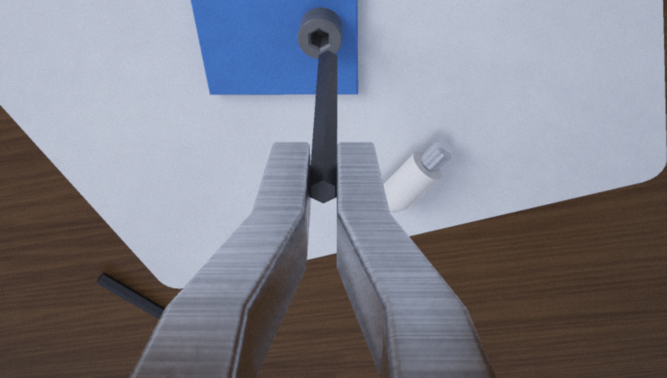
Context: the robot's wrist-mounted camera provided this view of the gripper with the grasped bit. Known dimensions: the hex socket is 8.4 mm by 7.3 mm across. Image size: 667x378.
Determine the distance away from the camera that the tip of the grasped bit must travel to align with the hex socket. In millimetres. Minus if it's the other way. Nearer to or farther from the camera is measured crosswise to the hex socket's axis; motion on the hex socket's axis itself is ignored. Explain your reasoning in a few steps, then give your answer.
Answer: Tip at x=328, y=59, hex socket at x=319, y=39
Gap along the axis ≈ 22.0 mm
Pushed straight in, it lands at x=331, y=31
Its miss has a component of 9.4 px closer to the camera
Scale that way ≈ 2.29 px/mm
Offset = 9.4 / 2.29 = 4.1 mm
Answer: 4.1
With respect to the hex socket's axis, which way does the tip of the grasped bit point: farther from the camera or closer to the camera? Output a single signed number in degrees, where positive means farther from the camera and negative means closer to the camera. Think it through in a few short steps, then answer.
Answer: Tip at x=328, y=59
50 mm back along its center line: x=325, y=126
If it were straight, that would be at x=319, y=142
The difference has a component of 16.2 px closer to the camera
At about 2.66 px/mm, that's 16.2 / 2.66 = 6.1 mm
Its tail end leans asin(6.1 / 50) = 7° that way, so its tip points farther from the camera
Answer: 7
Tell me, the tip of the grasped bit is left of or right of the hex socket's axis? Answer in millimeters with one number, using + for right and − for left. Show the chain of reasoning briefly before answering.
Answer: Tip at x=328, y=59, hex socket at x=319, y=39
Gap along the axis ≈ 22.0 mm
Pushed straight in, it lands at x=331, y=31
Its miss has a component of 10.3 px right
Scale that way ≈ 2.51 px/mm
Offset = 10.3 / 2.51 = 4.1 mm
Answer: 4.1
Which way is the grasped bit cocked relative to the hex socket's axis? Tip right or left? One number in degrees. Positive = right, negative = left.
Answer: -1
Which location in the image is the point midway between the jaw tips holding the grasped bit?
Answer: x=323, y=171
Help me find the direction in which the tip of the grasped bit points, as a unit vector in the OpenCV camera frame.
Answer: [0.00, -0.57, 0.82]
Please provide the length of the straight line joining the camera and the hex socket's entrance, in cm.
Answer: 24.0 cm
